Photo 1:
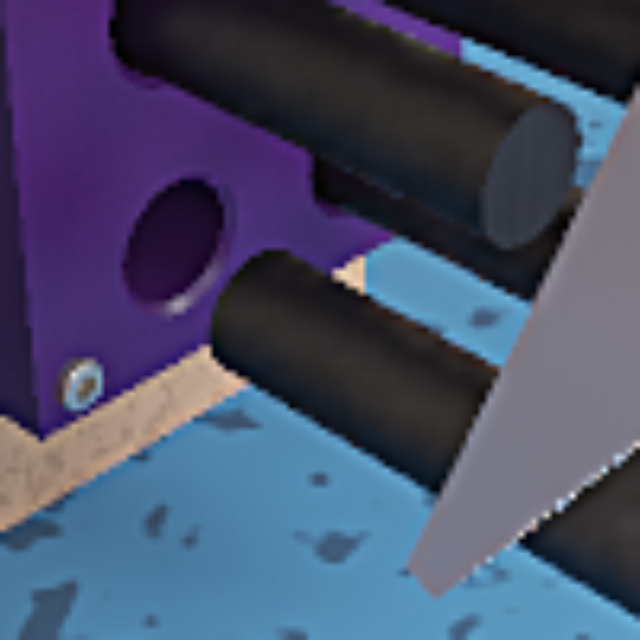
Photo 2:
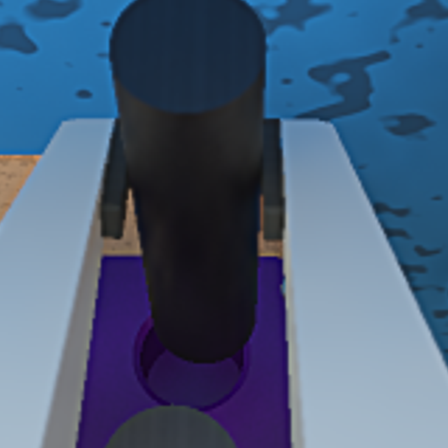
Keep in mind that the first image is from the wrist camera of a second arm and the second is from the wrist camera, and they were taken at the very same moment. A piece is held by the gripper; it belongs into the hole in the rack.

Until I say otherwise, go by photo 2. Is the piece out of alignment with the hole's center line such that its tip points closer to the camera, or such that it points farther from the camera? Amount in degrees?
closer, 1 degree
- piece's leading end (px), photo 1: (256, 310)
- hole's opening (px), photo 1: (180, 245)
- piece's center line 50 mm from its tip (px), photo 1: (621, 520)
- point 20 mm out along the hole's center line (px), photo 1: (306, 315)
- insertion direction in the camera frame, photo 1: [-0.68, -0.40, 0.61]
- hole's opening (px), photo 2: (191, 354)
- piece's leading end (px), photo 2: (204, 313)
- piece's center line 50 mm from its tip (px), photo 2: (192, 129)
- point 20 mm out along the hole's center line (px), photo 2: (187, 304)
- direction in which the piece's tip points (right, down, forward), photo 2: [0.03, 0.52, 0.85]
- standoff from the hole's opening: 14.4 mm
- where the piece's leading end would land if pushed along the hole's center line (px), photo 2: (206, 348)
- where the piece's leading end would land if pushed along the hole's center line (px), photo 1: (167, 259)
